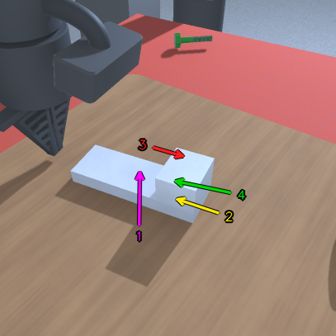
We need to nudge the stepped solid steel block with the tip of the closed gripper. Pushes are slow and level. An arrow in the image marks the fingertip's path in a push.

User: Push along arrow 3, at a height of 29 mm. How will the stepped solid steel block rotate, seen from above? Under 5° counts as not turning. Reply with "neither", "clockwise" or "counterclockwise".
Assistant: clockwise
